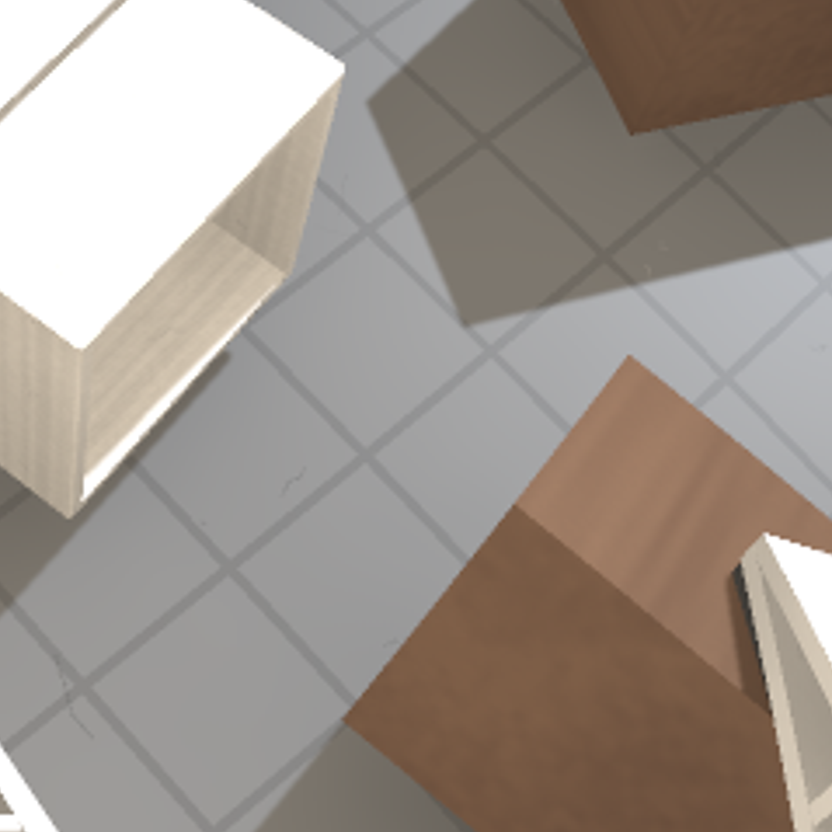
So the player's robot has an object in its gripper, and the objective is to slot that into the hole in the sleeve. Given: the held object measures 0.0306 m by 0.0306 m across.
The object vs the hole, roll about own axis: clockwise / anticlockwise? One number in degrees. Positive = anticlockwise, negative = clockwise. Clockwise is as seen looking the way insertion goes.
-28
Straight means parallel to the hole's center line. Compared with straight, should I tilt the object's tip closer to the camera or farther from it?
Farther from the camera.
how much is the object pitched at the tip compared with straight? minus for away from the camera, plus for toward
+2°
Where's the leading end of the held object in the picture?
[489, 534]
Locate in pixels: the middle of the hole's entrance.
[202, 305]
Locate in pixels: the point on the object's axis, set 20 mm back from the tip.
[657, 673]
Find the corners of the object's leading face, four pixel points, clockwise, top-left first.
[628, 353], [513, 503], [470, 559], [341, 719]
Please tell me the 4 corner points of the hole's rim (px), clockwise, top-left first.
[333, 89], [286, 274], [82, 502], [93, 345]
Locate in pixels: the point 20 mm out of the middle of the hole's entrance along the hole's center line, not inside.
[372, 430]
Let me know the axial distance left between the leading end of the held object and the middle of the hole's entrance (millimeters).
34.4
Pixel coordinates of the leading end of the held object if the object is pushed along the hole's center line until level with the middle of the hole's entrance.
[194, 313]
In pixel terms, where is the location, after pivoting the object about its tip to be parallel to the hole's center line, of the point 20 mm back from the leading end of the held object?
[661, 669]
